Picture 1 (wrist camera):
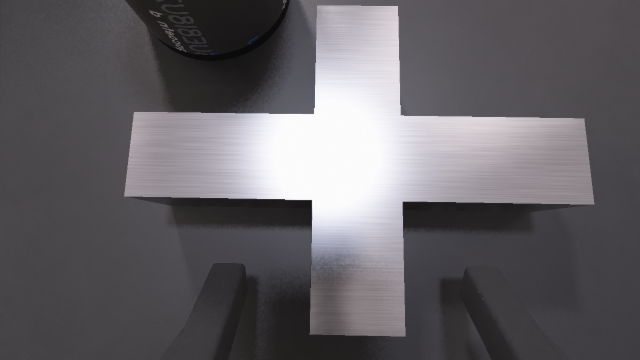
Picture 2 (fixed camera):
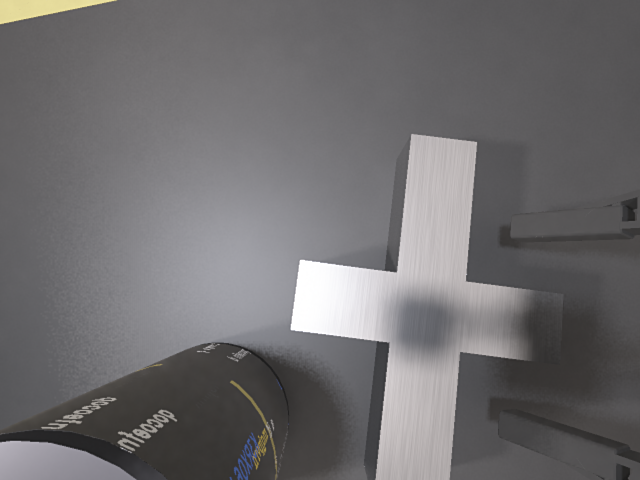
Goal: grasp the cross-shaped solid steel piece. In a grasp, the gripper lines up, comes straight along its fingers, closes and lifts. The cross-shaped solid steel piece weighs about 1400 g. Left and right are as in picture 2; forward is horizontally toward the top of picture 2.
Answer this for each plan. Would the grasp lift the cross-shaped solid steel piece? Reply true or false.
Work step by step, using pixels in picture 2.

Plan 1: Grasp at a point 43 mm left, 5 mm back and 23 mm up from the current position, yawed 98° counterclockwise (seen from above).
Open fingertips: (323, 343) and (517, 341)
Their height above the table: 44 mm
Way in: clear.
Between the pads: nothing. They close 12 mm short of it.
Answer: false
